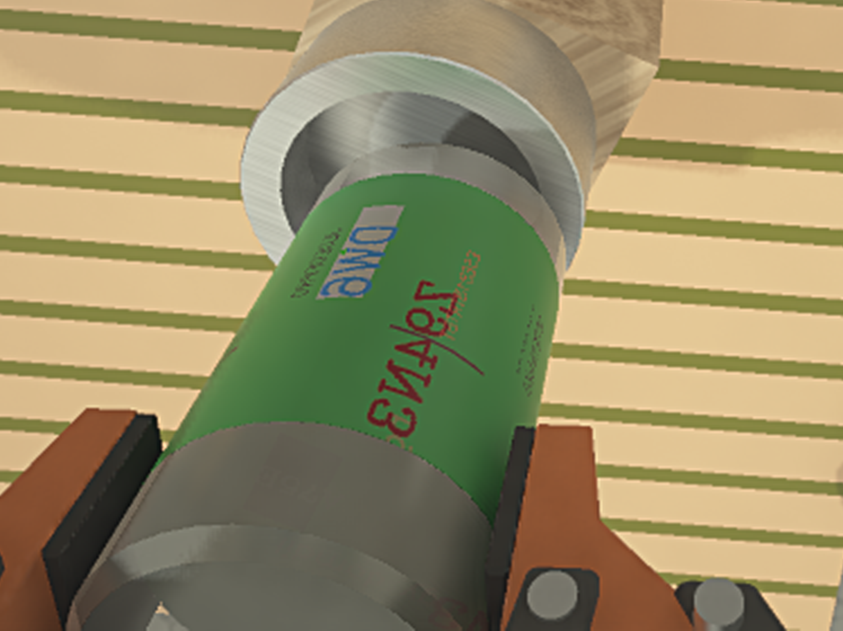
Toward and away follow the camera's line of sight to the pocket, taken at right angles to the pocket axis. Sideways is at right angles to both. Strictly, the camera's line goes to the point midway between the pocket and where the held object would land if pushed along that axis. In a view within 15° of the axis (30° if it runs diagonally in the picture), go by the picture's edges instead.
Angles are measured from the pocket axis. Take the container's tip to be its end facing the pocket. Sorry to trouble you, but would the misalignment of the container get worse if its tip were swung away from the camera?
Yes
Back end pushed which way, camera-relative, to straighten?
Away from the camera.
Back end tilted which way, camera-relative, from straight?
Toward the camera.
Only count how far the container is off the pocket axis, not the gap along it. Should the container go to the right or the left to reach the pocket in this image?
The left
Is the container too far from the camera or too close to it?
Too far from the camera, by 3 mm.
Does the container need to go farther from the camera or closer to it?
Closer to the camera, by 3 mm.
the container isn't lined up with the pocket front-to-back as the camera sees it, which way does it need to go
forward, toward the camera
